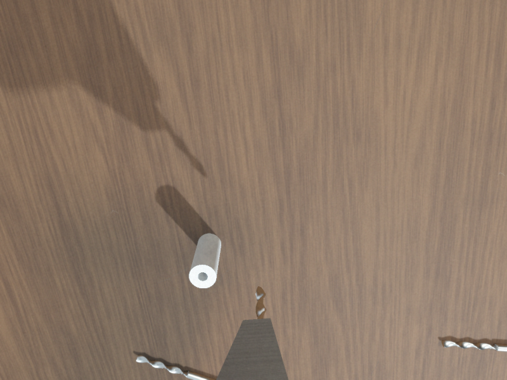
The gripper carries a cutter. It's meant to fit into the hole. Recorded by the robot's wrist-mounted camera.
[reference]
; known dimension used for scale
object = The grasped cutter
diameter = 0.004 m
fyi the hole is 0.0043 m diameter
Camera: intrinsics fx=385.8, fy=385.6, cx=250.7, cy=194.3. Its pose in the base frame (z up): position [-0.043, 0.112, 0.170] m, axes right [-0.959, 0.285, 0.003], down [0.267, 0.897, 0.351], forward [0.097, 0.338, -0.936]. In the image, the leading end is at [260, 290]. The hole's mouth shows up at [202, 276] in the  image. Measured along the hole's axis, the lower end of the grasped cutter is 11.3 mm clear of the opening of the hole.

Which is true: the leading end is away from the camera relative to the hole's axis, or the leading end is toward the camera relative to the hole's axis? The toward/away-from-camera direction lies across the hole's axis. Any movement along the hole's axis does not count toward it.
toward

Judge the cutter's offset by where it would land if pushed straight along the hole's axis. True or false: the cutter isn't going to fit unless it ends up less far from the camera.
False

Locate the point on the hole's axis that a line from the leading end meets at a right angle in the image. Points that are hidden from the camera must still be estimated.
[199, 292]

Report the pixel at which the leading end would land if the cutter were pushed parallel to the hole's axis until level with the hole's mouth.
[260, 274]

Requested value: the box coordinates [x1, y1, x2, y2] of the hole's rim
[197, 272, 207, 281]

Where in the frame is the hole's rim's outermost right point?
[207, 277]

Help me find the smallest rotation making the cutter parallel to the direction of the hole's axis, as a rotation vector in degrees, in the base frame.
[-2, -1, 0]

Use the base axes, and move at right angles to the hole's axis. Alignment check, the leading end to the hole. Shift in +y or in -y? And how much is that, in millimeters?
-y, 5.9 mm

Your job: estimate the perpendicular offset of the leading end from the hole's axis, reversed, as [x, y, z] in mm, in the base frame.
[23.6, -5.9, 0.0]

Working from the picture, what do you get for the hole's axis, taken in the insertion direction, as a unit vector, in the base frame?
[0.00, 0.00, -1.00]

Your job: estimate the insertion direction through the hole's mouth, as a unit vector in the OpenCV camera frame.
[0.00, -0.35, 0.94]

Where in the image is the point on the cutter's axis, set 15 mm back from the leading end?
[261, 313]

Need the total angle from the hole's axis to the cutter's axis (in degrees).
2°
